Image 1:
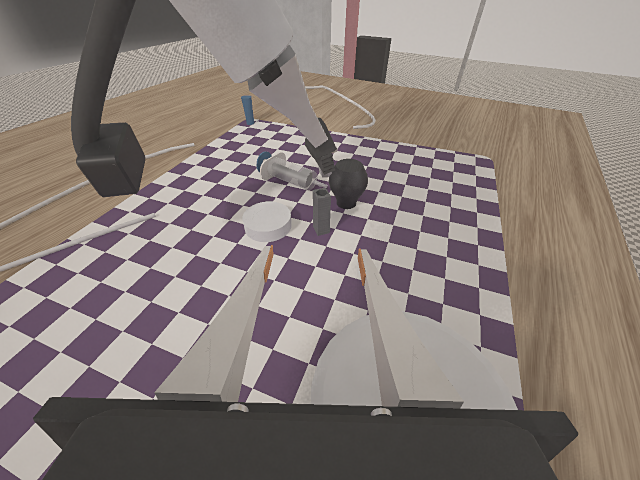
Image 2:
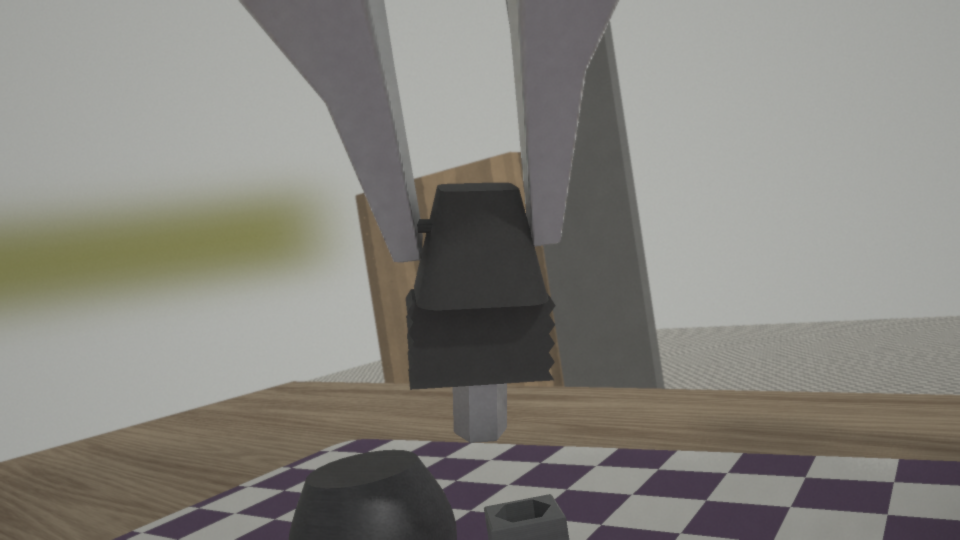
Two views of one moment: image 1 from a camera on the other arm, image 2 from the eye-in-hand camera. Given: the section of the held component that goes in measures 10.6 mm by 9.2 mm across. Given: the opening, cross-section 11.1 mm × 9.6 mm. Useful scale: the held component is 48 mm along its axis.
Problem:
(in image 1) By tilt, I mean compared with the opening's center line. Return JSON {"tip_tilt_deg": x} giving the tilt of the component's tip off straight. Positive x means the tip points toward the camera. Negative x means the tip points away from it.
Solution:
{"tip_tilt_deg": -11.0}

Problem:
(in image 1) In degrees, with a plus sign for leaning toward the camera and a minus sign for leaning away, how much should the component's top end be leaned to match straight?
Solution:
-11.0°

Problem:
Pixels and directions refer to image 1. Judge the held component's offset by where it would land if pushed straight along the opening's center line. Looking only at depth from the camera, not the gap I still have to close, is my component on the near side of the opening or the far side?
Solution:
It's on the far side.

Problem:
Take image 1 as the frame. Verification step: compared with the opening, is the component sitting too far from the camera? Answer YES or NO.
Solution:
YES
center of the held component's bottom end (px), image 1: (326, 173)
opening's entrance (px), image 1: (321, 192)
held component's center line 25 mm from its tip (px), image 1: (321, 150)
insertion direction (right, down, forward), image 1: [0.00, 0.72, 0.69]
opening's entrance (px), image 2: (522, 510)
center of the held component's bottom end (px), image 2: (480, 431)
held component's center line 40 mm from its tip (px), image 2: (477, 232)
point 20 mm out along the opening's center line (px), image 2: (506, 407)
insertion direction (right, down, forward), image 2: [0.15, 0.99, 0.02]
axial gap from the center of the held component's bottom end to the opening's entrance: 15 mm
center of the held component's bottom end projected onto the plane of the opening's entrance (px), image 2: (491, 505)
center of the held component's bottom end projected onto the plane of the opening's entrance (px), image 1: (325, 188)

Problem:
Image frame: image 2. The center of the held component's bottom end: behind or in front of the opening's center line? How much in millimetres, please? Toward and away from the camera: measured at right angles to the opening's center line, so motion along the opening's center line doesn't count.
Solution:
behind, 5 mm

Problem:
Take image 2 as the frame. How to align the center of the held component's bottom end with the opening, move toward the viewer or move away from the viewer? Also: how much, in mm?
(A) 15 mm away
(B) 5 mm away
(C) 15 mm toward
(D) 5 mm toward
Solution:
D
